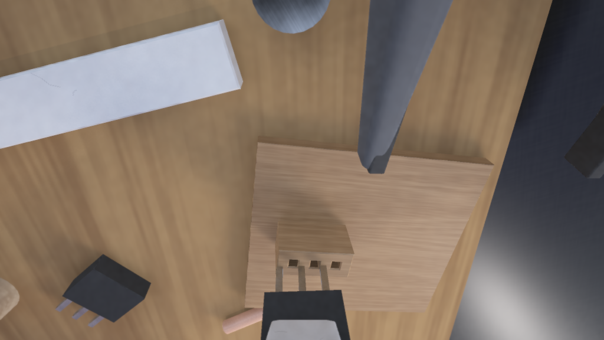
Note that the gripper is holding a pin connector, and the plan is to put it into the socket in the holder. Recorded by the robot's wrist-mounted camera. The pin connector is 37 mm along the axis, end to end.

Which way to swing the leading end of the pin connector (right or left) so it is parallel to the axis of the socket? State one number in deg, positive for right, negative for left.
-2
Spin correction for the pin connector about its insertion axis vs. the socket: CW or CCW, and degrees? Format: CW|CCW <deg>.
CW 8
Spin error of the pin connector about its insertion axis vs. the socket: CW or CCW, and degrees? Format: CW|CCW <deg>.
CCW 8
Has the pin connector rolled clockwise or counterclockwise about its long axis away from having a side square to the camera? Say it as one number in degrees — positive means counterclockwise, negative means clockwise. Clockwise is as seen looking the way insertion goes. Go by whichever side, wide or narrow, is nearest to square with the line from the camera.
-2
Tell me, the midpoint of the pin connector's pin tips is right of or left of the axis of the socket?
left
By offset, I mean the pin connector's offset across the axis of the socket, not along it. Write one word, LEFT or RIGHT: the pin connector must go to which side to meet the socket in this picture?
RIGHT
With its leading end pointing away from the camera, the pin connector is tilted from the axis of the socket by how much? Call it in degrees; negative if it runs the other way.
+1
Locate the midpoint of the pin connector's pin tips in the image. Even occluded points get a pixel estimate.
(301, 268)
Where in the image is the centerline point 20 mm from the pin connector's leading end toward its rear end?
(303, 315)
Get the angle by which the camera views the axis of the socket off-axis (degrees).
46°
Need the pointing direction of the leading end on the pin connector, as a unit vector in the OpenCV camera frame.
[-0.04, -0.48, 0.88]
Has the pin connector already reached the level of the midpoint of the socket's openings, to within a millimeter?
yes
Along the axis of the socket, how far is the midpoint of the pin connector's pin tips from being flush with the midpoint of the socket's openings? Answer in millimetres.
0.5 mm
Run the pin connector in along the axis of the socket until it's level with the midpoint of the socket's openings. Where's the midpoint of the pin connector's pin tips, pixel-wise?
(301, 267)
